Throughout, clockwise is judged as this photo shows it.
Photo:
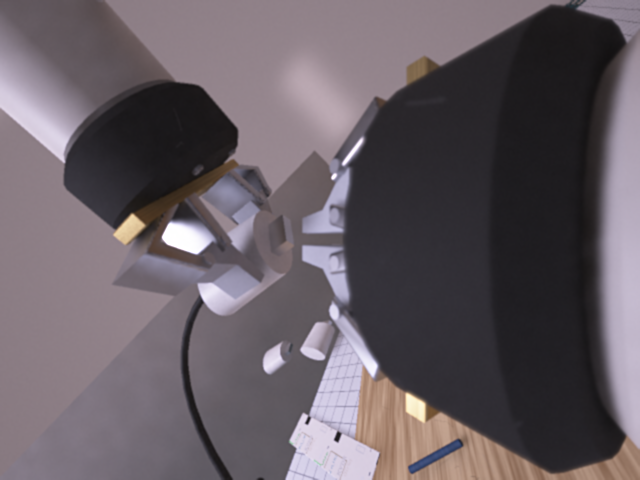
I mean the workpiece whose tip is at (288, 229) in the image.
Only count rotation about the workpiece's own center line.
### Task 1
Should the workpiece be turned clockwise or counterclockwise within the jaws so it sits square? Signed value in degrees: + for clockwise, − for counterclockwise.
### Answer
27.7
